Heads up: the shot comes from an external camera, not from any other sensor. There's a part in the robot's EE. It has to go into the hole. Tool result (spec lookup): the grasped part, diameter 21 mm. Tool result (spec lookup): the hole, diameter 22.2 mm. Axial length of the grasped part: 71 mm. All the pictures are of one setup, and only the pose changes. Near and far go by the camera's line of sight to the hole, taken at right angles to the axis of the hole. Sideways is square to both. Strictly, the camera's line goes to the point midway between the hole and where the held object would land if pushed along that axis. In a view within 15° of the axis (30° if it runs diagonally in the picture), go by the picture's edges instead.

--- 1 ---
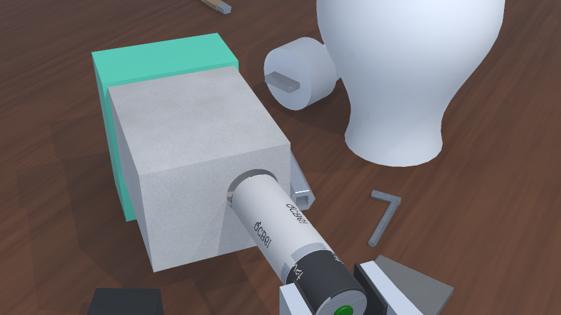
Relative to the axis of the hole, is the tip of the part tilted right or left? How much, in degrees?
5 degrees left
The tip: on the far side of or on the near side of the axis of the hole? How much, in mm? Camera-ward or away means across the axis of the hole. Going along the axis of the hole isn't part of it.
0 mm
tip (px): x=254, y=195
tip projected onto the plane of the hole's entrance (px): x=252, y=192

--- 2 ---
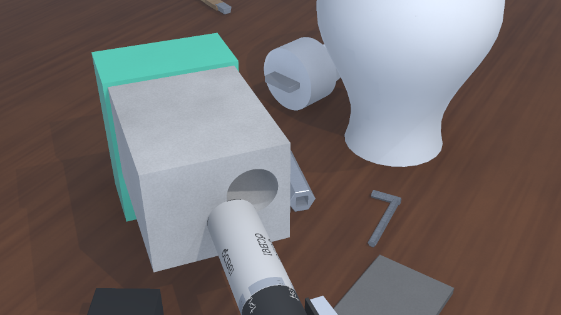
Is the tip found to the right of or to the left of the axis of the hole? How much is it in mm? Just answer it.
13 mm left
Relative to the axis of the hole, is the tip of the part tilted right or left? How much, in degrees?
2 degrees right
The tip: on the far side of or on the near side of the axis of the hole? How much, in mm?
7 mm to the far side
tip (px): x=231, y=218
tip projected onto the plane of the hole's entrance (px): x=231, y=218

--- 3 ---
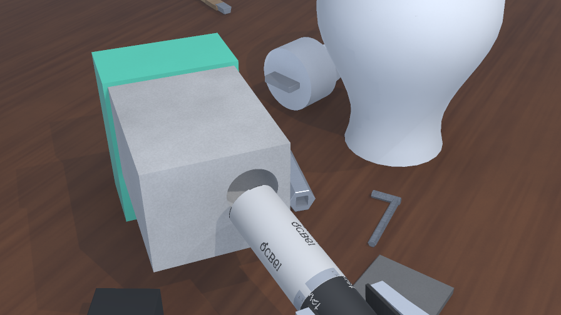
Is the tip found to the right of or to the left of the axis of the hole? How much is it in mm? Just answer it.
3 mm left
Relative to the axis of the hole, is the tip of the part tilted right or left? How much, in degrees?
7 degrees left
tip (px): x=251, y=204
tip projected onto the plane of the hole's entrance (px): x=246, y=195

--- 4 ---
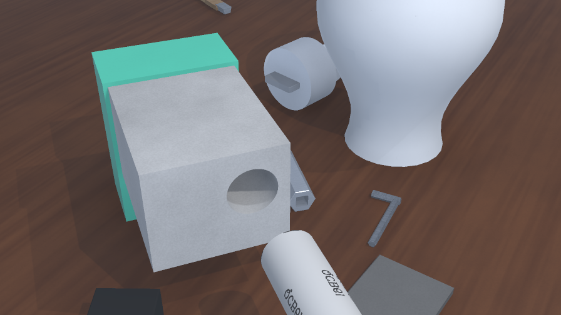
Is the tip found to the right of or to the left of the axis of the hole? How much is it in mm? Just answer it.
0 mm
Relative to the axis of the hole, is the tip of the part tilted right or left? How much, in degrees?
0 degrees
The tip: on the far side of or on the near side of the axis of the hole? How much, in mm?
0 mm
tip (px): x=287, y=252
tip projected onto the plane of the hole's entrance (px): x=252, y=191

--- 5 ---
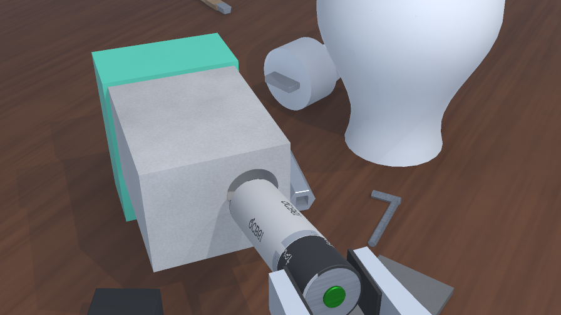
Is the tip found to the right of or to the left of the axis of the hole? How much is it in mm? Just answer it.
2 mm left
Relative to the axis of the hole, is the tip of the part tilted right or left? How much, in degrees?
6 degrees left
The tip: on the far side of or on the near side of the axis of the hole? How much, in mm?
1 mm to the near side
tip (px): x=254, y=202
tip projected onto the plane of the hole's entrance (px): x=247, y=191

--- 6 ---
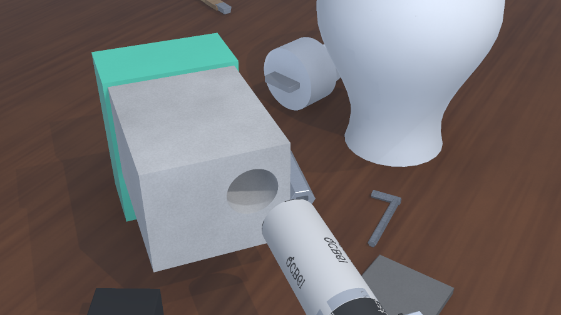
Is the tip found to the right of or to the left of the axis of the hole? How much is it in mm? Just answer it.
6 mm right
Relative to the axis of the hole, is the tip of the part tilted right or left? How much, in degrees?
0 degrees
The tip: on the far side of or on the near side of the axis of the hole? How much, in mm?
10 mm to the near side
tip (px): x=288, y=222
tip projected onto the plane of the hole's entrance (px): x=256, y=168

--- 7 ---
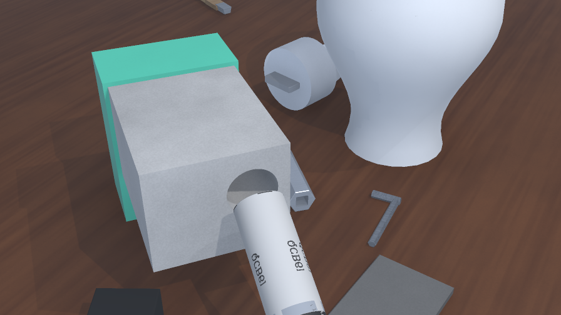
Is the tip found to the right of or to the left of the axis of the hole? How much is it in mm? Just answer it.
0 mm
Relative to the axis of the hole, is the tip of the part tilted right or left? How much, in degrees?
10 degrees right
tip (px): x=258, y=203
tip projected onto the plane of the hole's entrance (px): x=252, y=192

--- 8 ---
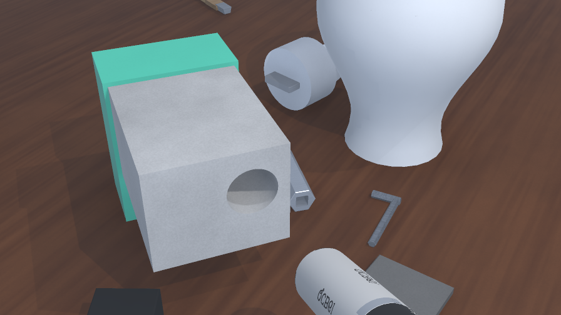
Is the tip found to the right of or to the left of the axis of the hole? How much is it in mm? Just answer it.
6 mm right
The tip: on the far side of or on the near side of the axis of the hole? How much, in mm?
3 mm to the far side
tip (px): x=323, y=276
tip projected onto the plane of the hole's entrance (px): x=269, y=188
